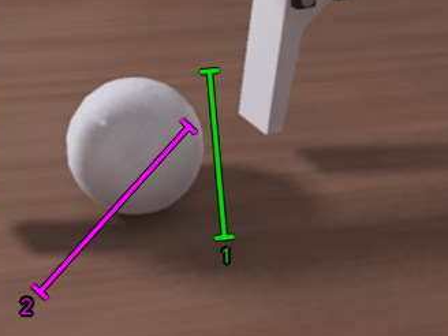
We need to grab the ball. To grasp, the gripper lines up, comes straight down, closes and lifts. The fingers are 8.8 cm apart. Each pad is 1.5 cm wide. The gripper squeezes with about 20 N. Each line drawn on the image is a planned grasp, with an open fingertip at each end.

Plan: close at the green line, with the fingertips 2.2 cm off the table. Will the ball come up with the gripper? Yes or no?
No
